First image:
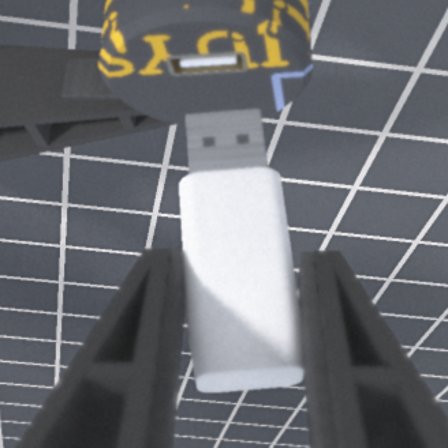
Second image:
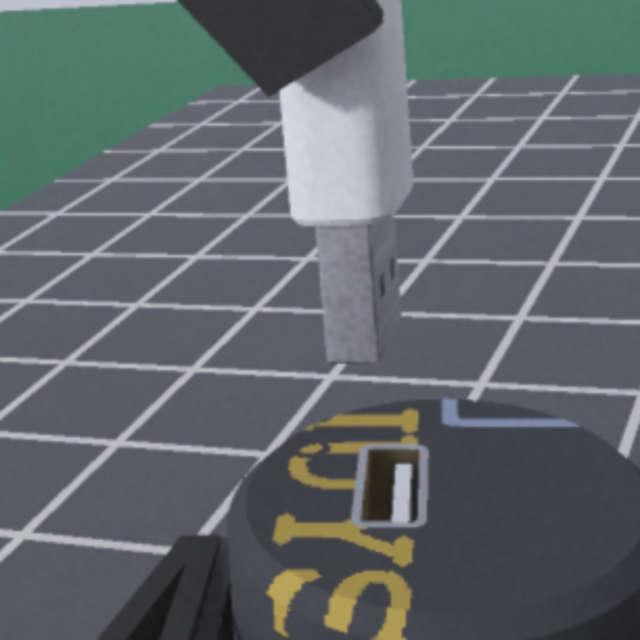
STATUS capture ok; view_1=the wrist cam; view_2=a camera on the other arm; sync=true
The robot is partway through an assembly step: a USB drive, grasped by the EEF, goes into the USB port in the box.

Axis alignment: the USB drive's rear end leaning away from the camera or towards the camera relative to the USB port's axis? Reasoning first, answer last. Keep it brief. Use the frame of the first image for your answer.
Tip at (223, 118)
30 mm back along its center line: (241, 295)
If it were straight, that would be at (220, 302)
The difference has a component of 5.5 px towards the camera
At about 2.35 px/mm, that's 5.5 / 2.35 = 2.3 mm
Its rear end leans asin(2.3 / 30) = 4° that way, so its tip points away from the camera
So: Towards
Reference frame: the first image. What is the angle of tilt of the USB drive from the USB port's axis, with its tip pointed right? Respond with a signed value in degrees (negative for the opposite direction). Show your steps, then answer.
Tip at (223, 118)
30 mm back along its center line: (241, 295)
If it were straight, that would be at (220, 302)
The difference has a component of 20.6 px right
At about 7.13 px/mm, that's 20.6 / 7.13 = 2.9 mm
Its rear end leans asin(2.9 / 30) = 6° that way, so its tip points left
So: -6
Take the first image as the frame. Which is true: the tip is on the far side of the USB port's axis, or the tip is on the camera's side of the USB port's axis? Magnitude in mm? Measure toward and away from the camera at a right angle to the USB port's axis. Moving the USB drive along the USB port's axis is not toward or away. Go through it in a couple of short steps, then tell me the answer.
The first image: tip at (223, 118), USB port at (207, 63)
The second image: tip at (366, 340), USB port at (391, 484)
Let g be the gap along the axis, d the offset away from the first image's camera, and s the offset to the right in the first image
s ≈ 2.8 mm
In the first image it looks 8.7 mm out along the axis: 0.83 g + 0.55 d - 0.01 s = 8.7
In the second image it looks -2.0 mm across the axis (right is positive): 0.98 d + 0.2 s = -2.0
Solving: g = 12.2 mm, d = -2.6 mm
So: Camera's side, 2.6 mm
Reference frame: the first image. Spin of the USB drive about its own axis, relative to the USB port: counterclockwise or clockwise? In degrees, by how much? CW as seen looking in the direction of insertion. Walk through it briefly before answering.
Across its tip, its midline runs from (185, 121) to (260, 115)
Matched to the USB port, that would run from (186, 123) to (259, 112)
So it's rolled about 7° clockwise
So: Clockwise, 7 deg
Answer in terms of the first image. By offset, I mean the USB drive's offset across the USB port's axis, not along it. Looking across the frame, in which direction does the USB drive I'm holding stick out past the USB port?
To the right.
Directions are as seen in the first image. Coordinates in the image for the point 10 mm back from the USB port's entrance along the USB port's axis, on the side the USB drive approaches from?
(205, 114)
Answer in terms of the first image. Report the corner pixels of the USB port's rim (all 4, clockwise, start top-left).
(169, 58), (241, 53), (244, 69), (174, 73)
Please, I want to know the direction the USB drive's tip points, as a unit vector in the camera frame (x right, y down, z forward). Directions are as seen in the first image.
[-0.07, -0.77, 0.64]
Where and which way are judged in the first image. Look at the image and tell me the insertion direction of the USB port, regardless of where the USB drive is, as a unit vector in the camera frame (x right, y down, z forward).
[0.02, -0.82, 0.58]
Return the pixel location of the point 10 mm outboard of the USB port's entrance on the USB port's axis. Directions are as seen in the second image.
(389, 380)
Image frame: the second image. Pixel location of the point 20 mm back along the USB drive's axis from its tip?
(348, 111)
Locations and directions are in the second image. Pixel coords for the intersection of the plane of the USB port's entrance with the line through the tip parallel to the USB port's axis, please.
(369, 465)
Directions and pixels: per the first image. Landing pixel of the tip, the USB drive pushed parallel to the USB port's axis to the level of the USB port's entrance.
(223, 55)
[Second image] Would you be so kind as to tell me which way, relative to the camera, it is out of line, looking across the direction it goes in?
Away from the camera
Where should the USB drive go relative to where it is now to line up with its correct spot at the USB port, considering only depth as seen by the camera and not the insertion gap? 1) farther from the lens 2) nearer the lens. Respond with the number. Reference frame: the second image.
2
